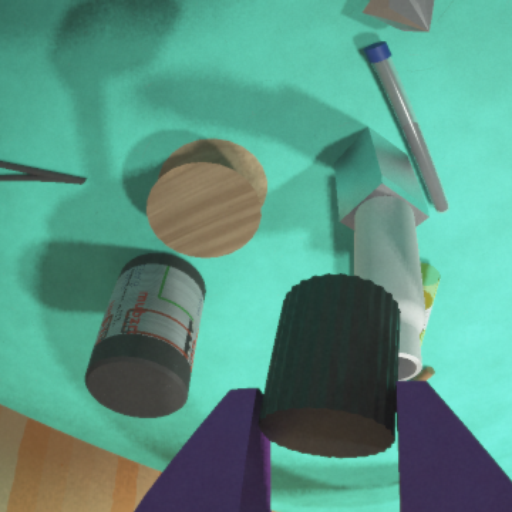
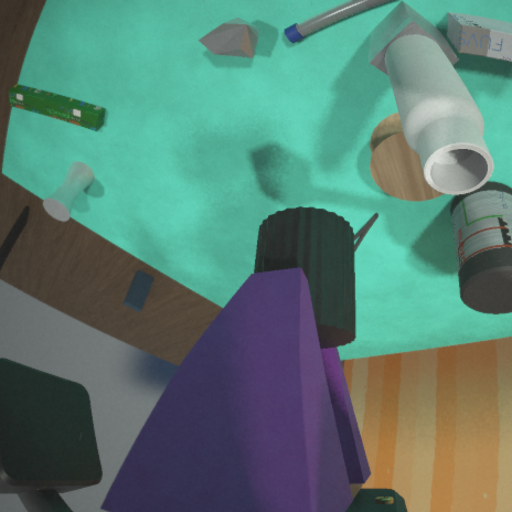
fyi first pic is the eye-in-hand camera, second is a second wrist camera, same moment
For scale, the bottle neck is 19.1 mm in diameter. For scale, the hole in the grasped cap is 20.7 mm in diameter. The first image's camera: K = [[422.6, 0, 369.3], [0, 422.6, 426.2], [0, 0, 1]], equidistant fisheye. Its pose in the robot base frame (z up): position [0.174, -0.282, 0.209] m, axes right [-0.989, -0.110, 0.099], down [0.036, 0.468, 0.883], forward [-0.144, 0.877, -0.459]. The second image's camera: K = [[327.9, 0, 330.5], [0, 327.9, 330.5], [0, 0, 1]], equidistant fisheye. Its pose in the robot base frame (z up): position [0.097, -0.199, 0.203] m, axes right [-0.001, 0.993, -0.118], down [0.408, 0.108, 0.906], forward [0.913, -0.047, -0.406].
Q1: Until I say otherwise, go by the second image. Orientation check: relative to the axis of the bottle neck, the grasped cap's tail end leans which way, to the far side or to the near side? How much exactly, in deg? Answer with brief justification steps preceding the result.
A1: Leading end at (306, 234)
10 mm back along its center line: (304, 266)
If it were straight, that would be at (304, 265)
The difference has a component of 1.8 px to the far side
At about 2.17 px/mm, that's 1.8 / 2.17 = 0.8 mm
Its tail end leans asin(0.8 / 10) = 5° that way, so its leading end points to the near side
Answer: 5° to the far side

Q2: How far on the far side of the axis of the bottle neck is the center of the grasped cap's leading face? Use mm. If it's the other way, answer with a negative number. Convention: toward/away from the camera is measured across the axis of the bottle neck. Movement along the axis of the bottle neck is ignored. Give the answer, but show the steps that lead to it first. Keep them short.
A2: The second image: leading end at (306, 234), bottle neck at (459, 171)
The first image: leading end at (341, 313), bottle neck at (392, 369)
Let g be the gap along the axis, d the offset away from the second image's camera, and s the offset to the right in the second image
s ≈ -42.8 mm
In the second image it looks 3.5 mm out along the axis: 0.7 g + 0.67 d + 0.24 s = 3.5
In the first image it looks -10.7 mm across the axis (right is positive): -1.0 d = -10.7
Solving: g = 9.4 mm, d = 10.7 mm
Answer: 10.7
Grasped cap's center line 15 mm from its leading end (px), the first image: (333, 371)
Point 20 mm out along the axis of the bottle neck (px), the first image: (394, 427)
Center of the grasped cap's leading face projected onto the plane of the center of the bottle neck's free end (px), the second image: (307, 209)
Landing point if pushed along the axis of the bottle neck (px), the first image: (342, 282)

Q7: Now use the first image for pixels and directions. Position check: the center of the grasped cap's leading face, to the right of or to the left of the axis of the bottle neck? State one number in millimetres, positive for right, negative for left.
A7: -13.1

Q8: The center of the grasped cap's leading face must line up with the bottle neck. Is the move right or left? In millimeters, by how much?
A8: 13.1 mm right
